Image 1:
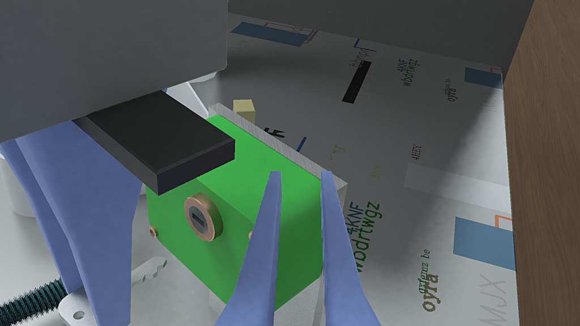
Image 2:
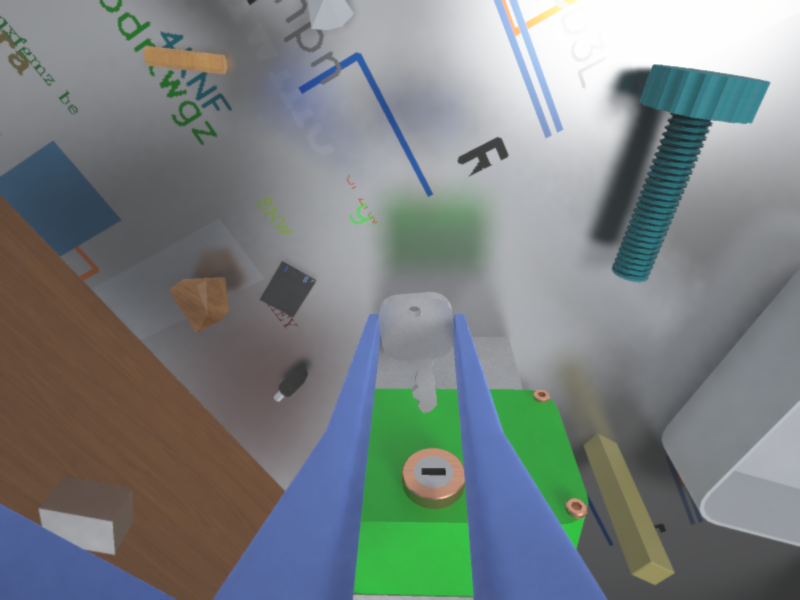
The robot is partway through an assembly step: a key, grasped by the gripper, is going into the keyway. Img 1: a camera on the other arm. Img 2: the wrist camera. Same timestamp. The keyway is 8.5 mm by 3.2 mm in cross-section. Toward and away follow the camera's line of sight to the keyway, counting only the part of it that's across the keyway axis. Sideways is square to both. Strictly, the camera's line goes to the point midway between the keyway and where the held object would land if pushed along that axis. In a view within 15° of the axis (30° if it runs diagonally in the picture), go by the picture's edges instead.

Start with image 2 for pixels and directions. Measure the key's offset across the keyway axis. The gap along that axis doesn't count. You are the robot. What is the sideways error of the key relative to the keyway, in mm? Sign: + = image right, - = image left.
-3 mm
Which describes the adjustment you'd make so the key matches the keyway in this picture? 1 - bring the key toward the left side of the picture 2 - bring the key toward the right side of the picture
2
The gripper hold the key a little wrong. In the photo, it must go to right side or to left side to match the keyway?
Right side
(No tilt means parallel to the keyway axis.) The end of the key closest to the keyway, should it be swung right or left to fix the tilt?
It should be swung left.
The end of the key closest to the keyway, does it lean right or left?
It leans right.
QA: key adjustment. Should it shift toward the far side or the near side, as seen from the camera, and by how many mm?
Near side, 9 mm
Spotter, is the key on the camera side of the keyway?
No
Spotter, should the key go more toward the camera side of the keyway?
Yes
